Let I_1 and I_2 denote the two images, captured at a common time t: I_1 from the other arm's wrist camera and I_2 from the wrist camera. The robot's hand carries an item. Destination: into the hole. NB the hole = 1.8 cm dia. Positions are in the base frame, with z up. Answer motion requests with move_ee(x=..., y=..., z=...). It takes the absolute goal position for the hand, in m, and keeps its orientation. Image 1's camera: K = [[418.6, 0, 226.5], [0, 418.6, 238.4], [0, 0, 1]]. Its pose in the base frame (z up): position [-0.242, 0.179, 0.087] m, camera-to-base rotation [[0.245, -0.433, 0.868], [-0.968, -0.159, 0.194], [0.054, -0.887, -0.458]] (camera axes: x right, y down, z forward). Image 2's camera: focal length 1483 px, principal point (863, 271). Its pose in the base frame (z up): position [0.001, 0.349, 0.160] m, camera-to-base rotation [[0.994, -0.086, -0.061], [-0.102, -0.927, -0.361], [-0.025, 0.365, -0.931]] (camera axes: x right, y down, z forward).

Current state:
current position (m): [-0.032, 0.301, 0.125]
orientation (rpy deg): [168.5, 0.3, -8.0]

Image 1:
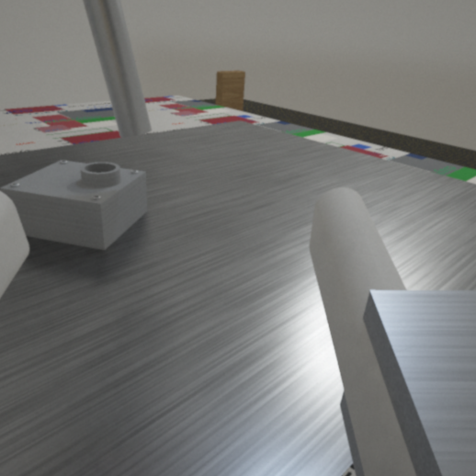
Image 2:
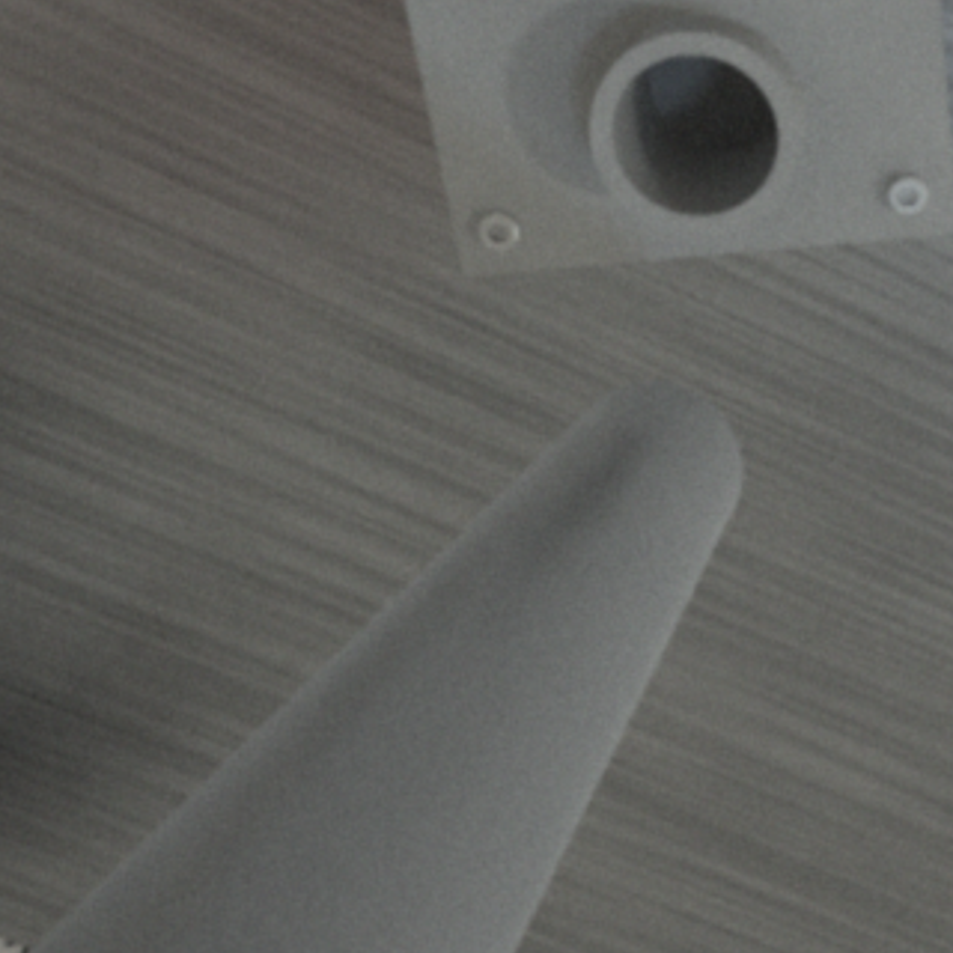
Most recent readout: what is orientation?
[168.5, 0.3, -8.0]
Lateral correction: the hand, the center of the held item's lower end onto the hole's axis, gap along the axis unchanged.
move_ee(x=-0.027, y=0.327, z=0.125)
